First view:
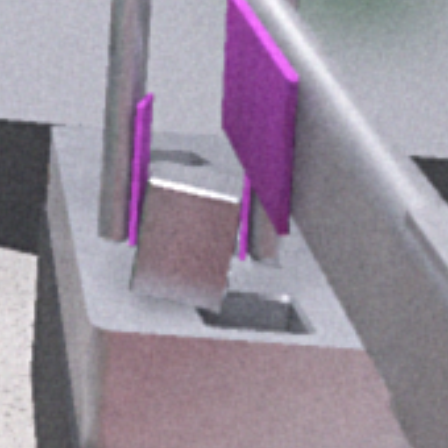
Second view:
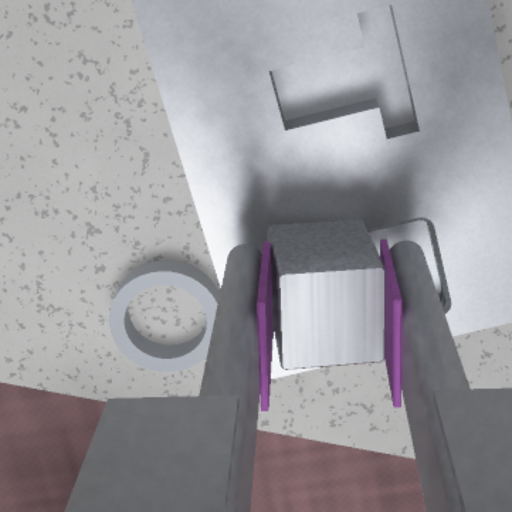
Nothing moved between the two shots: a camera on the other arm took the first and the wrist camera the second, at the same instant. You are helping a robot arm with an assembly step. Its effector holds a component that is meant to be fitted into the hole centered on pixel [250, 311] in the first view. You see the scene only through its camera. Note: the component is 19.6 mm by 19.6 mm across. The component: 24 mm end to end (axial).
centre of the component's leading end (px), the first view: x=179, y=288
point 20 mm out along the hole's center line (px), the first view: x=257, y=215
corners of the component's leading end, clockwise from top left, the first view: x=140, y=265, x=226, y=286, x=220, y=313, x=129, y=291
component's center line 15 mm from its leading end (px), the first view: x=191, y=220
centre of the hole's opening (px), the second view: x=388, y=277
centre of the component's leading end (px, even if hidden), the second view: x=316, y=266
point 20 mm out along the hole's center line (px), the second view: x=399, y=323
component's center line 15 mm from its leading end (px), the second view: x=326, y=297
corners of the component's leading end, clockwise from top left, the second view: x=269, y=226, x=361, y=220, x=361, y=304, x=272, y=311
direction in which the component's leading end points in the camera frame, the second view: [-0.13, -0.30, 0.94]
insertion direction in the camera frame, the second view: [-0.04, -0.32, 0.95]
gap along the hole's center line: 1.2 mm
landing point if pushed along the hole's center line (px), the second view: x=316, y=263
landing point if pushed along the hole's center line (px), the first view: x=178, y=294
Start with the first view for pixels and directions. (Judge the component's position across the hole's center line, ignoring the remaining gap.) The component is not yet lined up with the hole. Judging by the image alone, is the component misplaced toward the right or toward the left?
Toward the left
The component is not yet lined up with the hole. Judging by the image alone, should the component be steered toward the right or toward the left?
Toward the right
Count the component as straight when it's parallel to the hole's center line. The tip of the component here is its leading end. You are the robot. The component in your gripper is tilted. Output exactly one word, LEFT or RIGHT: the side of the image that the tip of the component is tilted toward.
LEFT
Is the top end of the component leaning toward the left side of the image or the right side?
Right side
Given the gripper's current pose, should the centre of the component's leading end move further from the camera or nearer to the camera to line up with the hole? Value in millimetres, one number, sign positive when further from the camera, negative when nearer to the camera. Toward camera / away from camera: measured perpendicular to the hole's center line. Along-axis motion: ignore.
-4.3
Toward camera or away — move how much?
4.3 mm toward the camera.
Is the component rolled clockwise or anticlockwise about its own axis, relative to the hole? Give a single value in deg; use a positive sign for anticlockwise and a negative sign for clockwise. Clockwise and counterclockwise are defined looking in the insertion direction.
-13
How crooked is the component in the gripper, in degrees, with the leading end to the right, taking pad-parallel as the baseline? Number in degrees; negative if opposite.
-6
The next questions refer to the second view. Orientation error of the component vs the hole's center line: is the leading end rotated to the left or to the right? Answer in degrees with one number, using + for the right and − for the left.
-6
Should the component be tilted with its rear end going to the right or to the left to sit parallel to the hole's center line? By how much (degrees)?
left, 6°
